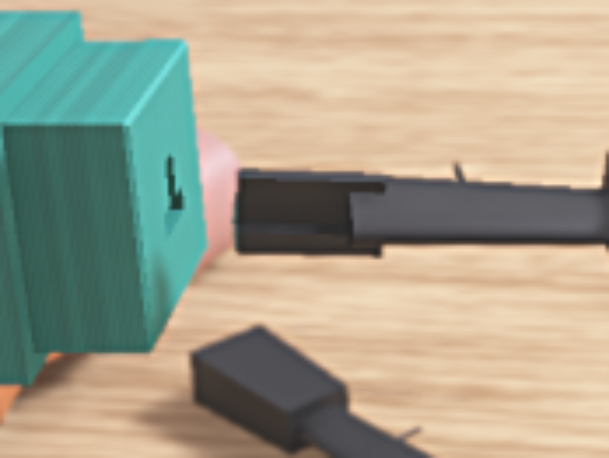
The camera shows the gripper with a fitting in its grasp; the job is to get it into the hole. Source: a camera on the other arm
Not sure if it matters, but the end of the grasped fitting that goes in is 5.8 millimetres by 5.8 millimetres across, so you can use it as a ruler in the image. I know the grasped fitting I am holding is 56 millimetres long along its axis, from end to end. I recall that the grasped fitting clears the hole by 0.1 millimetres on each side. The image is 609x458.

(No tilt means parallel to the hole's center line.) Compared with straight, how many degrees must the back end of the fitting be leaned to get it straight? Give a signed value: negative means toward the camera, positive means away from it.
-17°
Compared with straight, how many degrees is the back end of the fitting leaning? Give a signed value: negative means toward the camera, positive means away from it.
+17°
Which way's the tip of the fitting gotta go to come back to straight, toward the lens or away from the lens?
Away
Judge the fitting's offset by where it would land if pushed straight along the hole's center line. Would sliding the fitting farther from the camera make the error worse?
No
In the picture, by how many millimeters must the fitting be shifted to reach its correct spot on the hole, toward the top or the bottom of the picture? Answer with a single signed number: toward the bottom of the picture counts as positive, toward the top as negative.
-1 mm
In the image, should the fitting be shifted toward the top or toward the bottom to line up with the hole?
Toward the top
